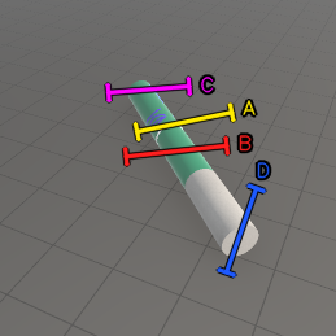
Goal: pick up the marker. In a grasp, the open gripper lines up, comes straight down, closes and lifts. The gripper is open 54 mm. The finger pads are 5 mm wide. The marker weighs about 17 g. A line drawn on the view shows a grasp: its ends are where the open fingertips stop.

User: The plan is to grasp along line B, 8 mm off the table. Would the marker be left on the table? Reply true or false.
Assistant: false
